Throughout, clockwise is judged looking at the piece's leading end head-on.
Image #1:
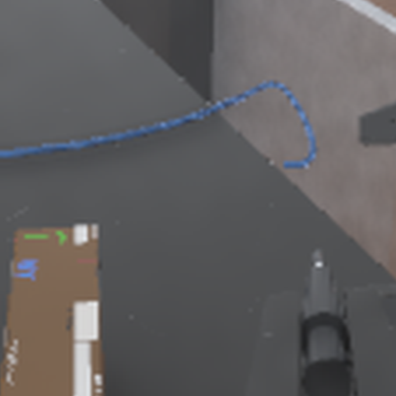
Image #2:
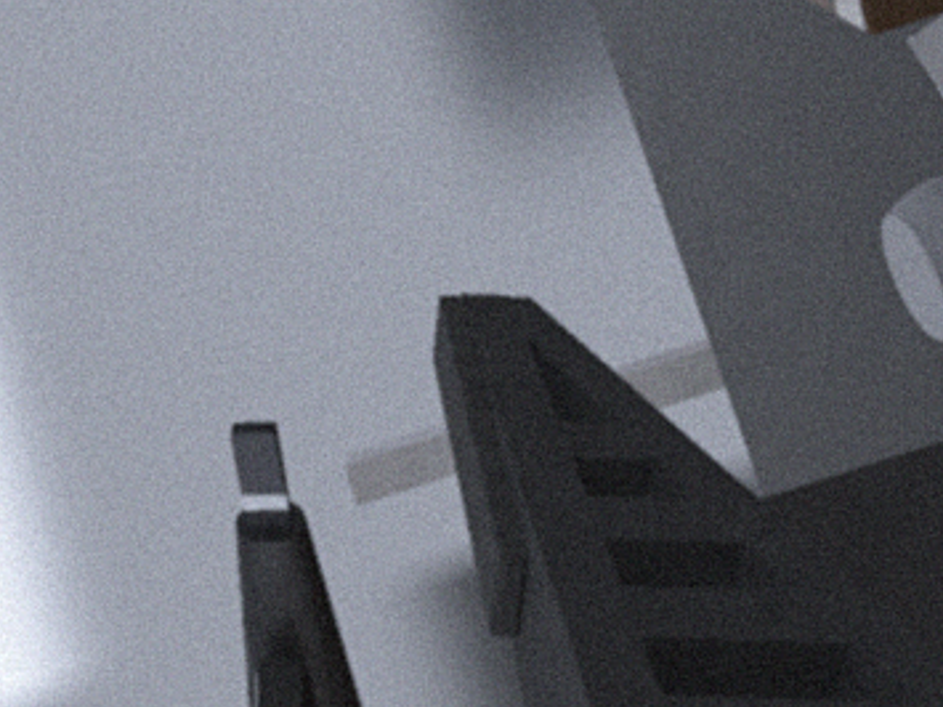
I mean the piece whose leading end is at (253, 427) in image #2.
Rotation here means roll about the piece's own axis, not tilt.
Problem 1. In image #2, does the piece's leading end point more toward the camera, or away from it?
Toward
